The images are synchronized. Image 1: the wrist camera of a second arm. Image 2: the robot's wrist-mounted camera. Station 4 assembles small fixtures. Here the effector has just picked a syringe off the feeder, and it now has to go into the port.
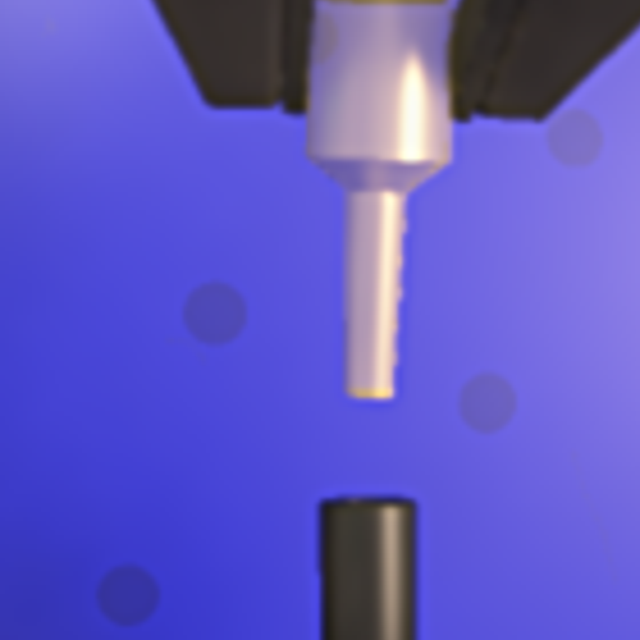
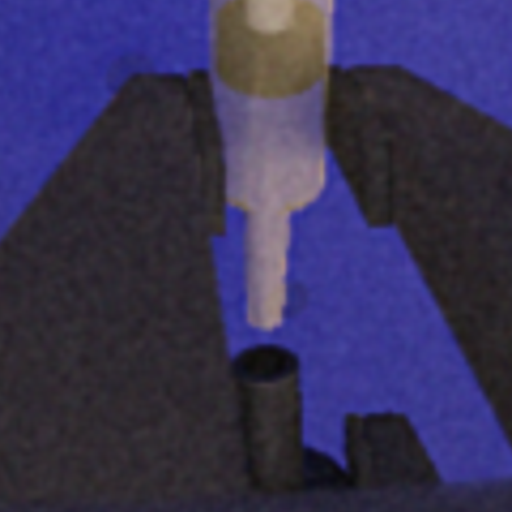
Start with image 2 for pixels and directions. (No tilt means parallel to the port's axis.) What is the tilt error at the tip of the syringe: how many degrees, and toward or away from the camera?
10° away from the camera
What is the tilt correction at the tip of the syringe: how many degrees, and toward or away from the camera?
10° toward the camera
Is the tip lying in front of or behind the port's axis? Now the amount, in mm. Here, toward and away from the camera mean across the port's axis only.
3.9 mm in front
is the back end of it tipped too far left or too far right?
right
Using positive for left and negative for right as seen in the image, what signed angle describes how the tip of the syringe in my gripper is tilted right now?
3°
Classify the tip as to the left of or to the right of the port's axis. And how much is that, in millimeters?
0.2 mm right
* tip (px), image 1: [368, 393]
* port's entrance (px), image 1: [367, 499]
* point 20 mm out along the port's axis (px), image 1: [365, 286]
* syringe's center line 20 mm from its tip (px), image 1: [376, 173]
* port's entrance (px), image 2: [265, 363]
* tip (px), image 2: [264, 316]
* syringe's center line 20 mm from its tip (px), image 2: [267, 187]
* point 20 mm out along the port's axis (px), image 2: [259, 229]
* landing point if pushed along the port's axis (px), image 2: [266, 381]
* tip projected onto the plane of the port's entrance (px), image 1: [369, 502]
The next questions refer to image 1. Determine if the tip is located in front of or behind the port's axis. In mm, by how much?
3.9 mm in front
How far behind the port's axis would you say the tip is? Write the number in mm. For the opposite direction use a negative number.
-3.9
